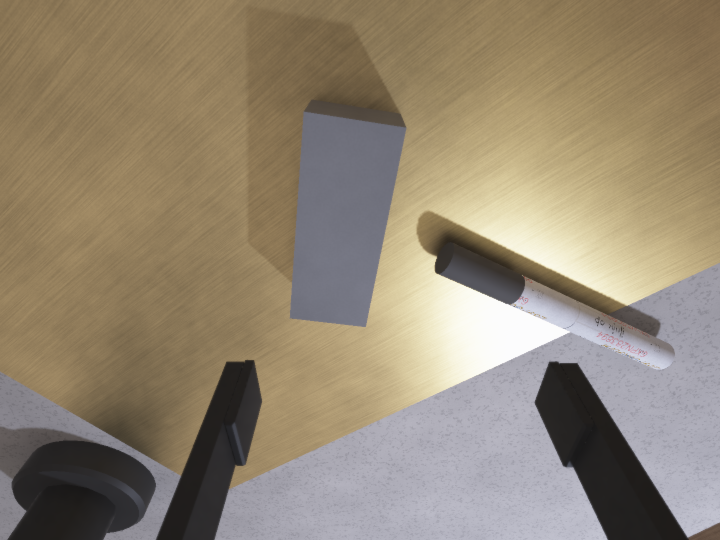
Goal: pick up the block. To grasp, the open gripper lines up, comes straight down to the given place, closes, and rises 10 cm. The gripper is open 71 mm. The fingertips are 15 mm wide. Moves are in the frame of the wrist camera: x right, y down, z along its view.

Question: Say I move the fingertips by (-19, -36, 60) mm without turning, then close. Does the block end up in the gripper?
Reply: No

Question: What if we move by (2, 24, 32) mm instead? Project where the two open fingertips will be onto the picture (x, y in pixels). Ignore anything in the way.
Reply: (289, 424) and (501, 425)

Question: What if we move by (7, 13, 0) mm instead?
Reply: (288, 431) and (570, 432)
